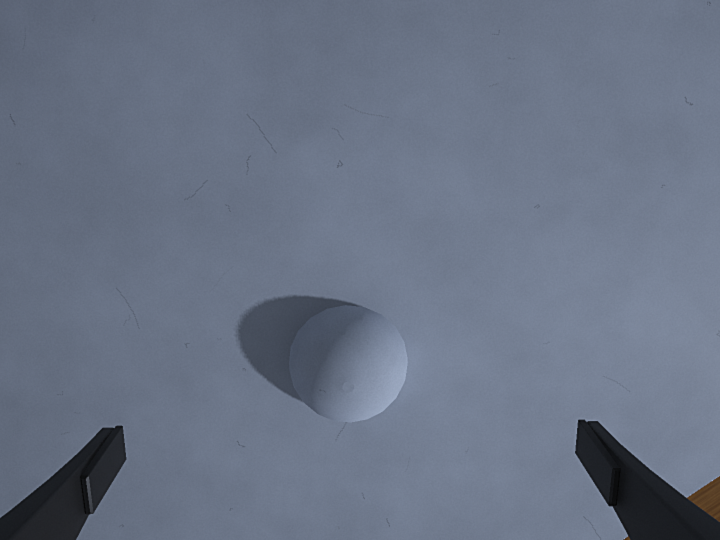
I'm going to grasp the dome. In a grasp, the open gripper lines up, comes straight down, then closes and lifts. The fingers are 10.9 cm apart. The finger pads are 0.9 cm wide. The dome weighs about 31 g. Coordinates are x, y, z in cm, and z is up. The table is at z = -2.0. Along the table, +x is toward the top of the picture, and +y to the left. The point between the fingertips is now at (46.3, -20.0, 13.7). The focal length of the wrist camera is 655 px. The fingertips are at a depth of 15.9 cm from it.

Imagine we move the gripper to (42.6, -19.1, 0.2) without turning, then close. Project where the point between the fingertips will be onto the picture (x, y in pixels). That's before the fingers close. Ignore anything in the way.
(329, 363)

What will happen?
It slips out of the fingers as they lift.

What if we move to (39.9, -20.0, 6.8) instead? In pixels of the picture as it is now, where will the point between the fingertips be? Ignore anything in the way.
(351, 501)
